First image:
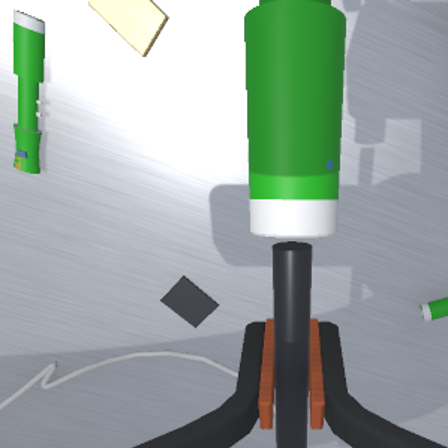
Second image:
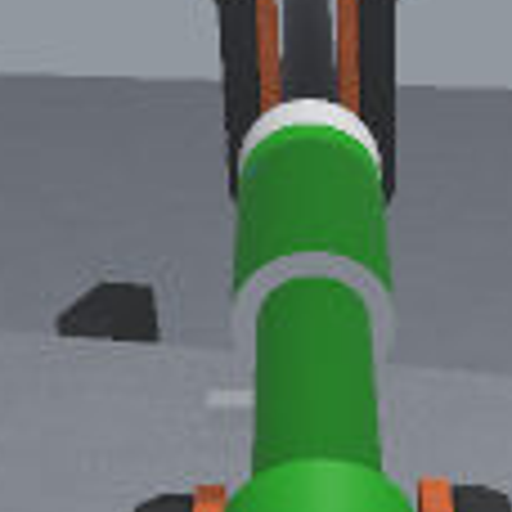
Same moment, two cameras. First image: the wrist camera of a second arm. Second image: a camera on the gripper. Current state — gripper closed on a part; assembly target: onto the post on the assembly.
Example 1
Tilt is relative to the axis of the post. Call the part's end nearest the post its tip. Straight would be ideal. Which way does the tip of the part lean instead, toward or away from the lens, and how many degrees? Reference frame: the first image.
Toward the lens, 7°
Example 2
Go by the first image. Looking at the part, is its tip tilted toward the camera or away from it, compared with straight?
toward
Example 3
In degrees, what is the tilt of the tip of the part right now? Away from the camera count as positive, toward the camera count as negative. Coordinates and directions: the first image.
-7°
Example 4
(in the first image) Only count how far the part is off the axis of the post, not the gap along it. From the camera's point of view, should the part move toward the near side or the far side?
Toward the far side.
